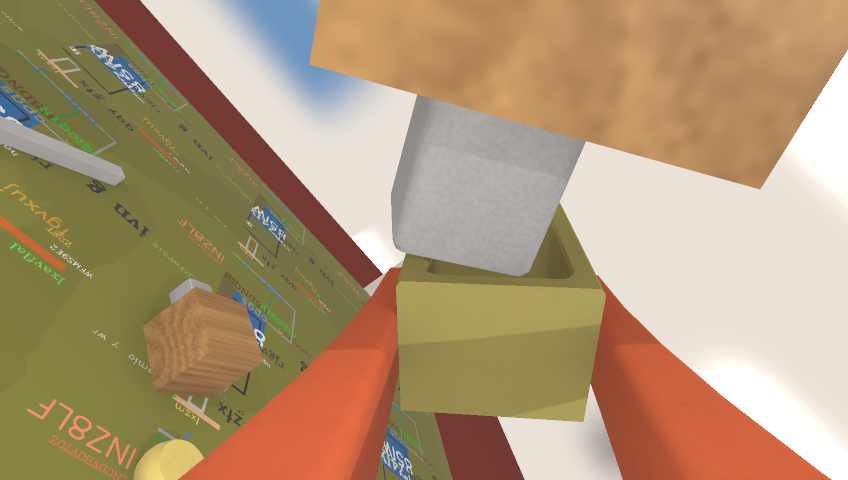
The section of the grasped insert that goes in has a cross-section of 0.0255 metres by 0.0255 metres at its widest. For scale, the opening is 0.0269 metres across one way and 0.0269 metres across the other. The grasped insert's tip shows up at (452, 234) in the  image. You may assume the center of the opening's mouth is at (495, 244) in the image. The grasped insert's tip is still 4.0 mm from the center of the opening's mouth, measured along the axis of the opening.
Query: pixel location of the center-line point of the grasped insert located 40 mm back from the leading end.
(526, 17)

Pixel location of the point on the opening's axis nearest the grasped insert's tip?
(496, 226)

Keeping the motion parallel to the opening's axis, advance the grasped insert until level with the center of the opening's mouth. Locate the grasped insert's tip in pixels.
(452, 252)

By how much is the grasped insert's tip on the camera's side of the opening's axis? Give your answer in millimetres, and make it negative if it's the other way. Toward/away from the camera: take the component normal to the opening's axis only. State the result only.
4.6

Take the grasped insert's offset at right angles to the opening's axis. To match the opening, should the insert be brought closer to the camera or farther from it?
Farther

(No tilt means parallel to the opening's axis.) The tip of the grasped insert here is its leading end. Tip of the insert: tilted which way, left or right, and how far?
16° to the left

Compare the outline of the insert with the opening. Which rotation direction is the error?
Counterclockwise
